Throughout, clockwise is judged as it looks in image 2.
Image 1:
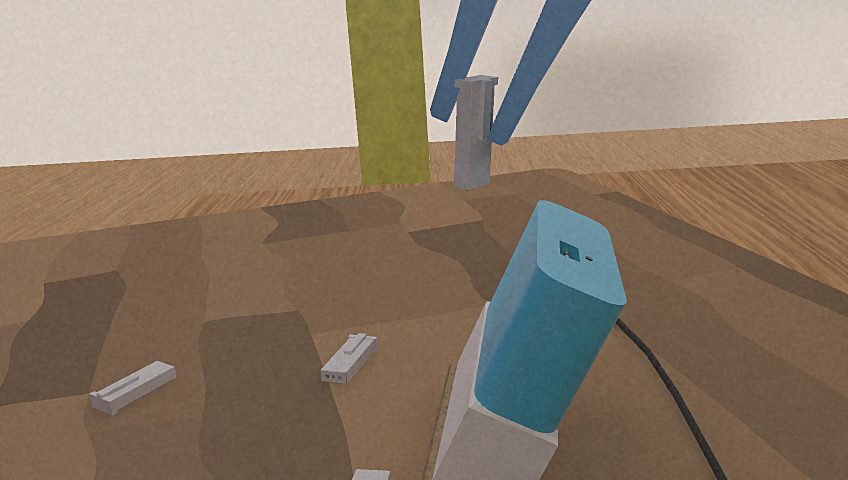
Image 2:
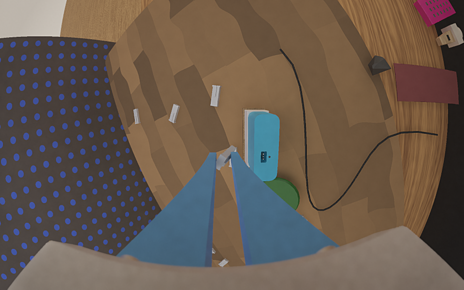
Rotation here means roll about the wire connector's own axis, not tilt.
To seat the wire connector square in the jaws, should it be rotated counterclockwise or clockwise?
counterclockwise
